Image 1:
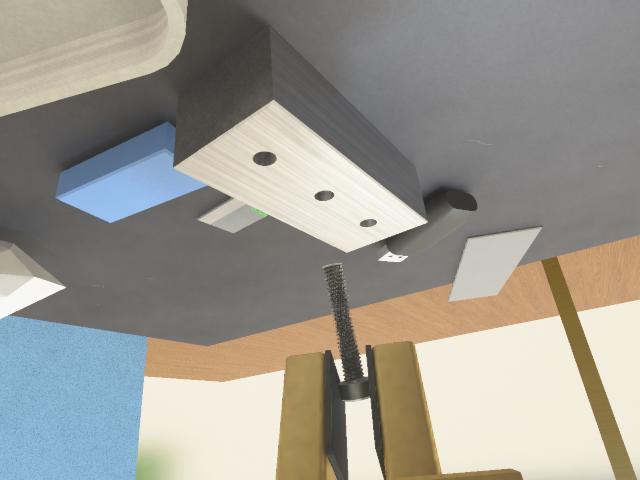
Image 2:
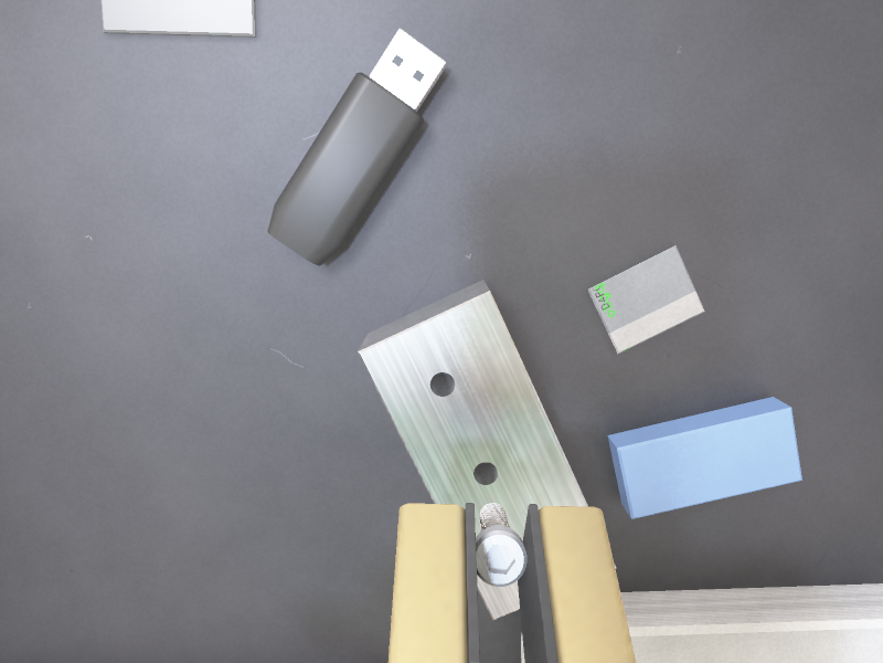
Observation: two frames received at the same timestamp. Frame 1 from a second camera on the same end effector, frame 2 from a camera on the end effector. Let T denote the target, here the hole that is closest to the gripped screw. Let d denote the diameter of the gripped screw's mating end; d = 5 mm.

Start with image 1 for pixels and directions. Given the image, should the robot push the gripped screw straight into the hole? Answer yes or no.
No. Tilt the gripped screw's tail end 5° to the left and 15° toward the viewer, pivoting on its tip. Then slide it straight in.
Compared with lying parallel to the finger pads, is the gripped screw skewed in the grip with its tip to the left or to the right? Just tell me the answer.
left
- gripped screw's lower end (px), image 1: [331, 264]
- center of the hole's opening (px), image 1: [324, 195]
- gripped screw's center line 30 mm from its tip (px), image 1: [357, 394]
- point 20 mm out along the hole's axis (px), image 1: [332, 267]
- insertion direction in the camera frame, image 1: [-0.09, -0.90, 0.43]
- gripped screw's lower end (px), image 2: [492, 515]
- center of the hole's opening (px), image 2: [485, 473]
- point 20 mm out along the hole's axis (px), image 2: [493, 517]
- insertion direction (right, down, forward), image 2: [0.00, -0.20, 0.98]
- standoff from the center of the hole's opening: 19.3 mm
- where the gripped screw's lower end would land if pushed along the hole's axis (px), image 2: [485, 474]
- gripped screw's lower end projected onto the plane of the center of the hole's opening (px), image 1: [324, 195]
